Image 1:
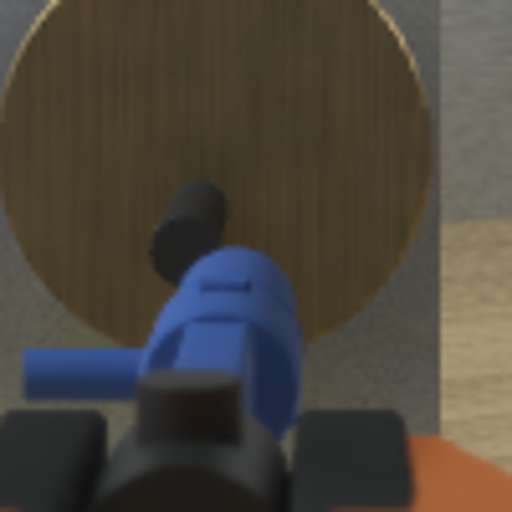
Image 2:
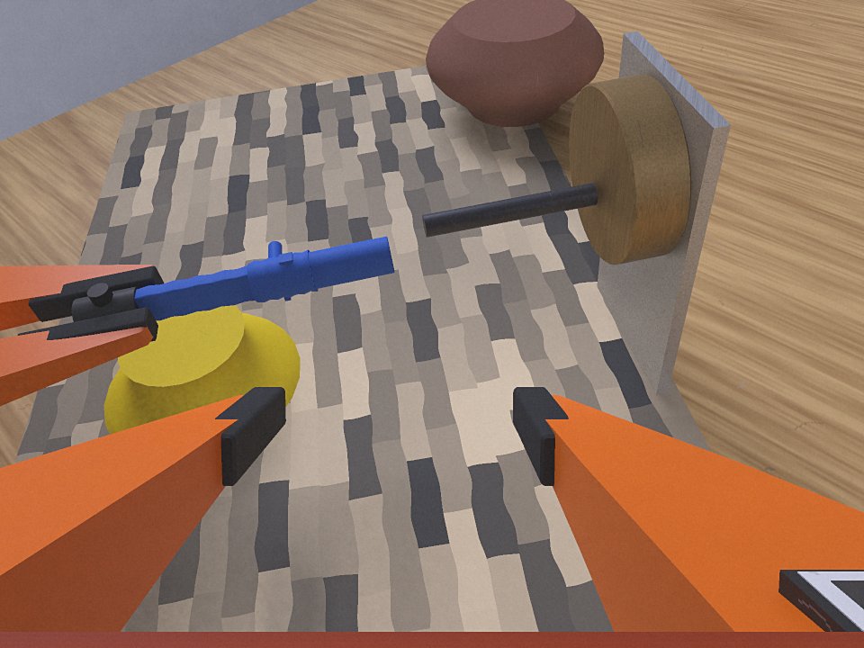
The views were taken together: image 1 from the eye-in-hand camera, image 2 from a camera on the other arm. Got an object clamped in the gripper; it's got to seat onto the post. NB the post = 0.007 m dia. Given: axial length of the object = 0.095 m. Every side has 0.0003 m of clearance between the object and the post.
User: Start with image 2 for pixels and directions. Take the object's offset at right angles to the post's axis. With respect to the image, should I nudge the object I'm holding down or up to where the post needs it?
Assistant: up
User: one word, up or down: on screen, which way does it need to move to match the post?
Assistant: up
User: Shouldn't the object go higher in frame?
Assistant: Yes
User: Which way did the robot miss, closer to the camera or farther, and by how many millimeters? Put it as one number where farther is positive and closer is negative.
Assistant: -1.7 mm
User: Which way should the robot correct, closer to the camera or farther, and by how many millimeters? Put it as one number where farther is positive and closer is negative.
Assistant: +1.7 mm
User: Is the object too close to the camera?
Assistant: Yes.
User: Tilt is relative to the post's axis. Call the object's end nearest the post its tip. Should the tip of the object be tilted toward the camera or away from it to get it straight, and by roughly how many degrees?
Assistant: Away from the camera, 2°
